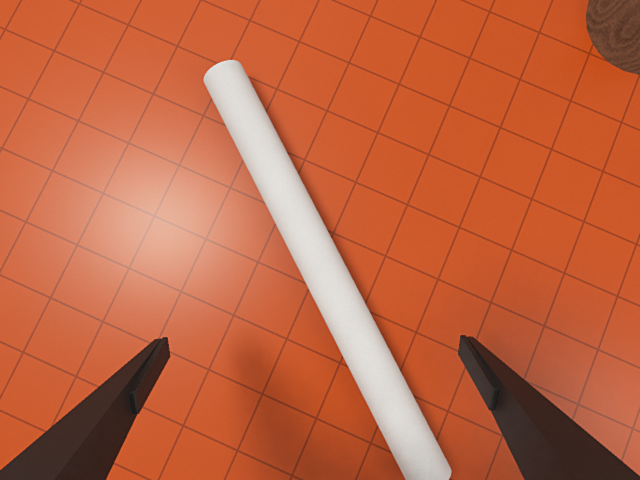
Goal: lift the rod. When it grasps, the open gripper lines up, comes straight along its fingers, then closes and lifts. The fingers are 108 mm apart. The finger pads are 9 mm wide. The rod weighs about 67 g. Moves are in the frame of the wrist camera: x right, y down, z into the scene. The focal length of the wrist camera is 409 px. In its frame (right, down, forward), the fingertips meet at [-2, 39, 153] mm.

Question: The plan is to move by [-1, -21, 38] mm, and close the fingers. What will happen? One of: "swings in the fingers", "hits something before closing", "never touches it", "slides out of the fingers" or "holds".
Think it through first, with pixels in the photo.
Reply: Open fingertips: [197, 280] and [428, 279]
Their height above the table: 16 mm
Way in: clear.
The fingers overlap it by 7 mm from their tips.
They meet a corner or a slope.
That's too steep for friction to hold.
Answer: slides out of the fingers
